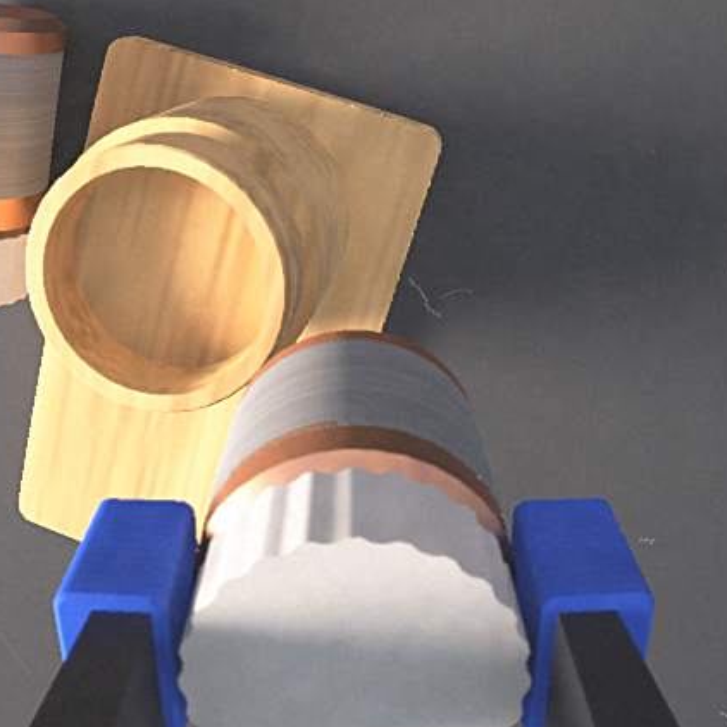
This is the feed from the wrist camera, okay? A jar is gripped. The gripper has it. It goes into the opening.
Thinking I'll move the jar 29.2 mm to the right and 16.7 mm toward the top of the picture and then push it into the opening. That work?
Not yet. That move goes the wrong way. Swing the jar's tail end 9° to the left, pivoting on its leading end. Move the jar 29.2 mm to the left and 16.7 mm toward the top of the picture. Then slide it straight in.
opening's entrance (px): (150, 284)
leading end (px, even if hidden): (354, 440)
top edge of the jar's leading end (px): (354, 340)
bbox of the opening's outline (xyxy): [42, 166, 265, 395]
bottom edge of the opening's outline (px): (157, 395)
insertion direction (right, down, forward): [0.15, -0.29, 0.95]
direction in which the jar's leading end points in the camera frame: [0.00, -0.28, 0.96]
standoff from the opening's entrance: 8.7 mm
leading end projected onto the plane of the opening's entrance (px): (364, 412)
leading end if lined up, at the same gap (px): (127, 303)
